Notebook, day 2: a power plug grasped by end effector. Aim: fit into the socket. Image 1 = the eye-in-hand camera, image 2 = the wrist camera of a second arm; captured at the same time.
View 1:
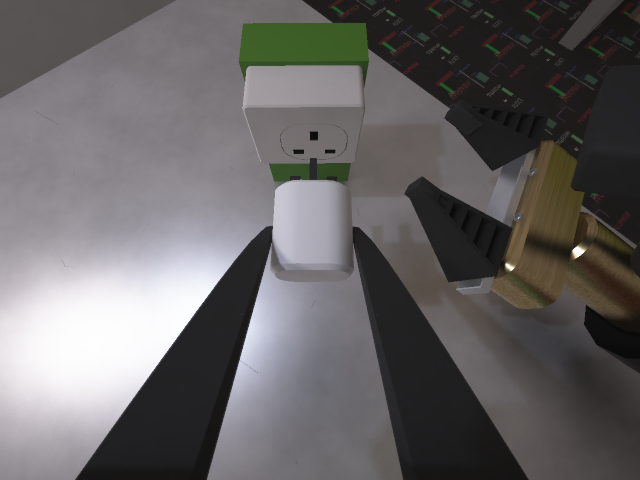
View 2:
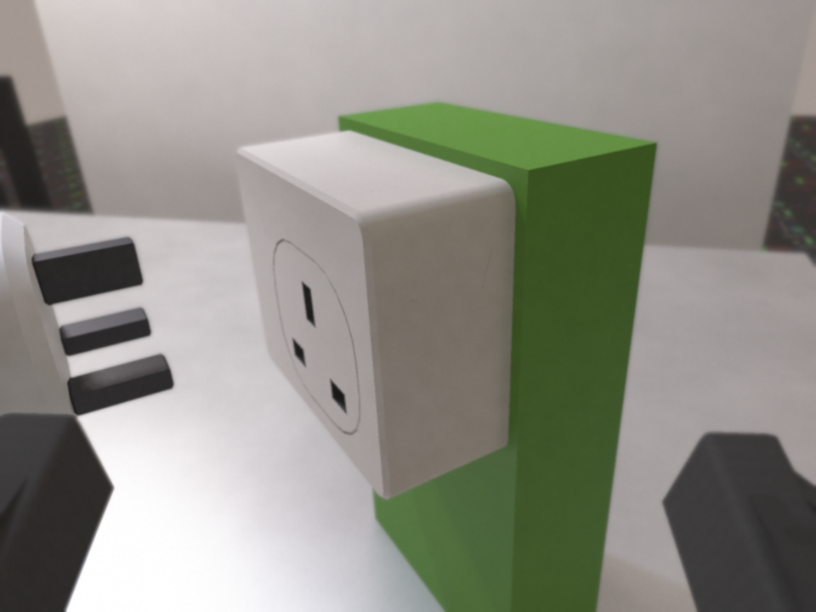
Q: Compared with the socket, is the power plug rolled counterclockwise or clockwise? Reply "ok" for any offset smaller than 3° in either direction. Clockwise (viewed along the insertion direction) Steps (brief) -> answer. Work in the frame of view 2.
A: Across its tip, its midline runs from [133, 238] to [160, 352]
Matched to the socket, that would run from [132, 238] to [160, 353]
So it's rolled about 1° clockwise
=> ok

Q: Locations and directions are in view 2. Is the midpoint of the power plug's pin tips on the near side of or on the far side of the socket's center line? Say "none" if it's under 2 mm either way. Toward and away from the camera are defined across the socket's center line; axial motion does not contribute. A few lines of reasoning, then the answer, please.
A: View 2: tip at [147, 298], socket at [312, 335]
View 1: tip at [313, 169], socket at [314, 143]
Let g be the gap along the axis, d the offset away from view 2's camera, and s the offset downward in view 2
s ≈ -15.7 mm
In view 2 it looks 26.6 mm out along the axis: 0.96 g + 0.29 d + 0.02 s = 26.6
In view 1 it looks -0.3 mm across the axis (right is positive): -0.89 d + 0.45 s = -0.3
Solving: g = 30.3 mm, d = -7.6 mm
=> Near side

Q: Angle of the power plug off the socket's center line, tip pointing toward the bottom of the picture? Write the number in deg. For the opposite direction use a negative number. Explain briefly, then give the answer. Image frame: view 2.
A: Tip at [147, 298]
20 mm back along its center line: [23, 326]
If it were straight, that would be at [24, 328]
The difference has a component of 2.0 px toward the top of the picture
At about 5.96 px/mm, that's 2.0 / 5.96 = 0.3 mm
Its tail end leans asin(0.3 / 20) = 1° that way, so its tip points toward the bottom of the picture
=> 1

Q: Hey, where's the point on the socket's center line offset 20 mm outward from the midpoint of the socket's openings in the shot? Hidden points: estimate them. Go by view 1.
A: [314, 169]

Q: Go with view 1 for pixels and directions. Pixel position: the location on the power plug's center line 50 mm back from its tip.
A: [312, 252]

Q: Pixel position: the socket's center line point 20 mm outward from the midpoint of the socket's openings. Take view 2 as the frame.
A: [221, 363]

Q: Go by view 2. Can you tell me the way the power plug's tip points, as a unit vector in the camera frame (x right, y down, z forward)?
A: [0.87, -0.25, 0.43]

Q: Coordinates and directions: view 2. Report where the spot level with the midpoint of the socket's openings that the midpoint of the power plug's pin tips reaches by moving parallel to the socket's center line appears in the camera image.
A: [302, 260]

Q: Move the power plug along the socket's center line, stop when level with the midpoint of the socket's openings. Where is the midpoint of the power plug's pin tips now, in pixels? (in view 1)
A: [313, 125]

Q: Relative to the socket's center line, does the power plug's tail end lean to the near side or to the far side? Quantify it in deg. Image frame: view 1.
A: Near side, 1°
